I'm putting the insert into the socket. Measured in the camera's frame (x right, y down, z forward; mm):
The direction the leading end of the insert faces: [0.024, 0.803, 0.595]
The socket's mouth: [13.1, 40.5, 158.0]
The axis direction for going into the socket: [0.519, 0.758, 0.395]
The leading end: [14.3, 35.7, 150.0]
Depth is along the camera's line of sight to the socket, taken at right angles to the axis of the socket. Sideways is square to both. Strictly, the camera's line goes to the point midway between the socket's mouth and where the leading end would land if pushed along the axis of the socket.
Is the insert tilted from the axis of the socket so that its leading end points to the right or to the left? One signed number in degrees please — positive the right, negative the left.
-24
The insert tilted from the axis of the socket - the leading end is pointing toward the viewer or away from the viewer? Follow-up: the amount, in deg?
away, 20°
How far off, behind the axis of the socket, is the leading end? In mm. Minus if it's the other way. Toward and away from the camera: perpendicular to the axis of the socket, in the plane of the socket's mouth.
-6.3
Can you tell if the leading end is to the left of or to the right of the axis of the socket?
right
